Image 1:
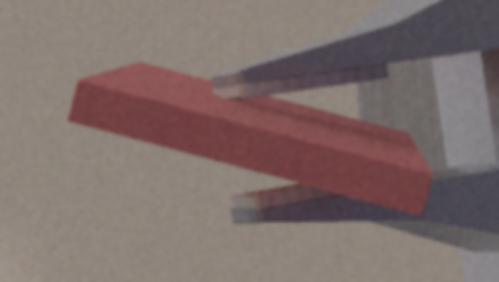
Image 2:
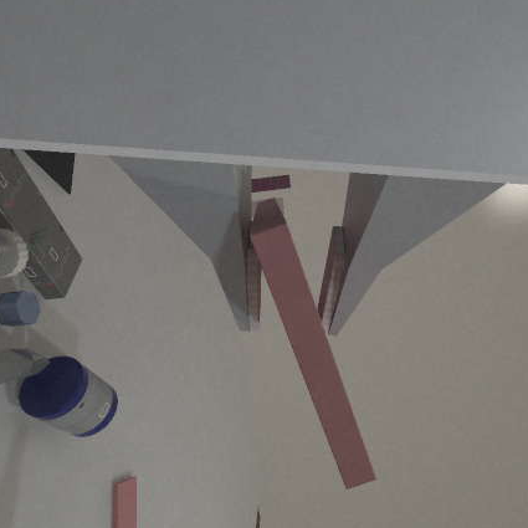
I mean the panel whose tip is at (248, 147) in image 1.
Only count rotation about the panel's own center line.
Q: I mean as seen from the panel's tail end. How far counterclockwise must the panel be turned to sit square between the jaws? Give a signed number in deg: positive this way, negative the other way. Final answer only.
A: -23
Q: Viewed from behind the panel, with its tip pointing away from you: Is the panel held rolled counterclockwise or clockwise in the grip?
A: Counterclockwise
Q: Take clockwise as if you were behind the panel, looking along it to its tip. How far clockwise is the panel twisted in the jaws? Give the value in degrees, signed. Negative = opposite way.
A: -23
